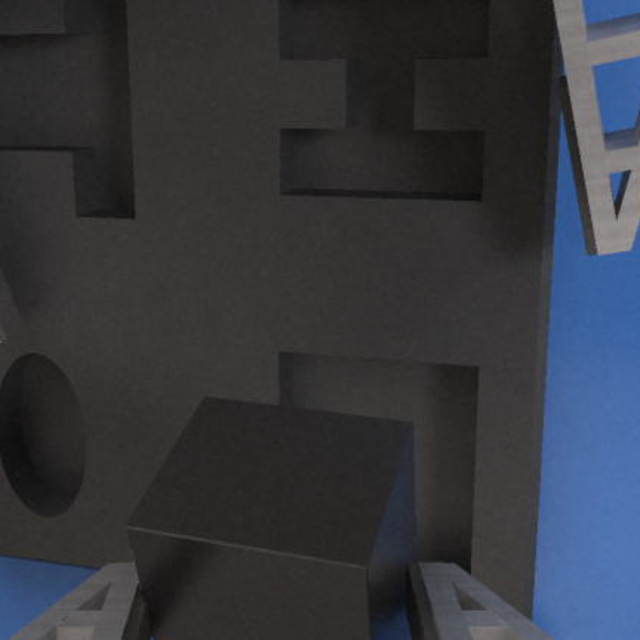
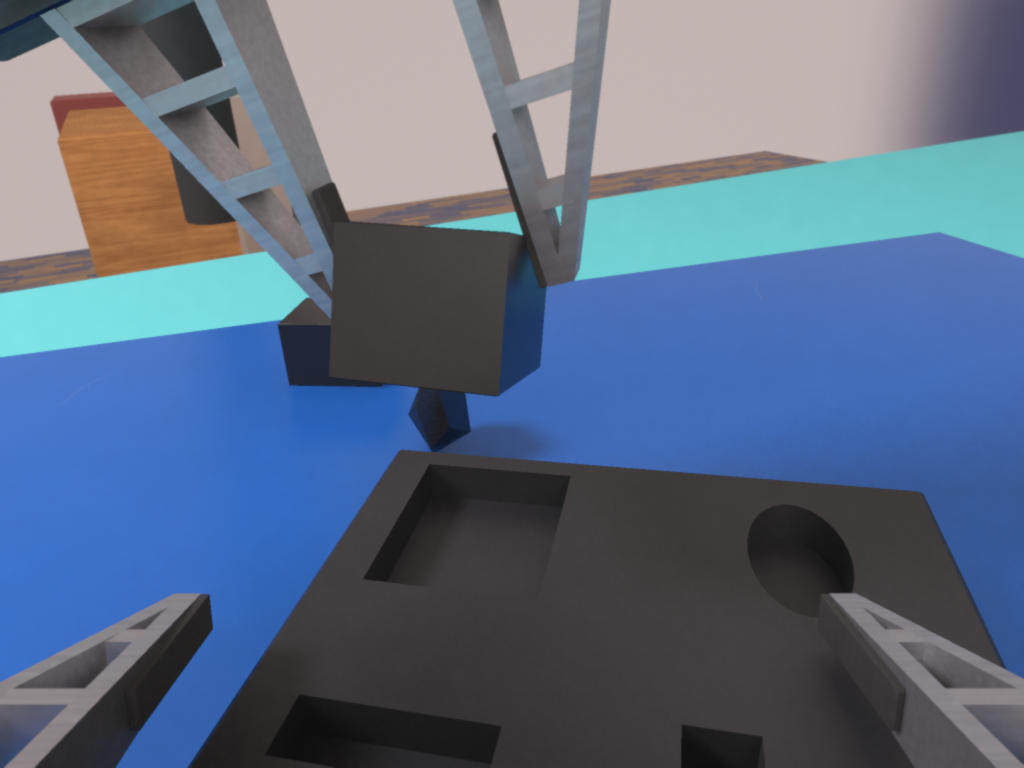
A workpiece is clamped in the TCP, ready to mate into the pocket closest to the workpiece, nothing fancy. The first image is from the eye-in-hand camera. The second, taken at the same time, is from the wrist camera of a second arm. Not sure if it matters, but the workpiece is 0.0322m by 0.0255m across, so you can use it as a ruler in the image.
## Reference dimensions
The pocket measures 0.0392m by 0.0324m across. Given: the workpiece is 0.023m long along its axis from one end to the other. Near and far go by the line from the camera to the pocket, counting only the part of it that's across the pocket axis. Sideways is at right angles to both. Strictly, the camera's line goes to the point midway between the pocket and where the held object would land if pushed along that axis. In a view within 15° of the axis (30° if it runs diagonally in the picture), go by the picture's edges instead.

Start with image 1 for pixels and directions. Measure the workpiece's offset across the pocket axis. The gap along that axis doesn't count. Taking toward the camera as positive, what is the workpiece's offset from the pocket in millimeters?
10.6 mm

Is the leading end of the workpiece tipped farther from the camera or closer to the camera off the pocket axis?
Closer

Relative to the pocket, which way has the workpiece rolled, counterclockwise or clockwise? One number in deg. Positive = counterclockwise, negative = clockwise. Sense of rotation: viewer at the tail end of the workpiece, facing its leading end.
0
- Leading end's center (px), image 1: (315, 509)
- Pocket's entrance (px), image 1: (374, 472)
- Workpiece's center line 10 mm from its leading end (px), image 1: (292, 568)
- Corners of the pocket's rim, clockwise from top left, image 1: (278, 351), (479, 366), (470, 592), (280, 567)
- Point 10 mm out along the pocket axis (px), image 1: (362, 498)
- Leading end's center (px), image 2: (445, 372)
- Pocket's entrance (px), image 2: (476, 522)
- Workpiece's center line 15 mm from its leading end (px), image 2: (451, 280)
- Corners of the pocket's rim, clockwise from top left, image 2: (429, 464), (570, 475), (538, 600), (362, 579)
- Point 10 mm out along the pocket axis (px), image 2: (473, 480)
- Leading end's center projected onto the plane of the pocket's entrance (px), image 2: (462, 561)
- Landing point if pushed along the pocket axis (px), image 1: (372, 404)

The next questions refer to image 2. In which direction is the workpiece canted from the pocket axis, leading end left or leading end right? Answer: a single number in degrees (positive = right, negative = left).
-8
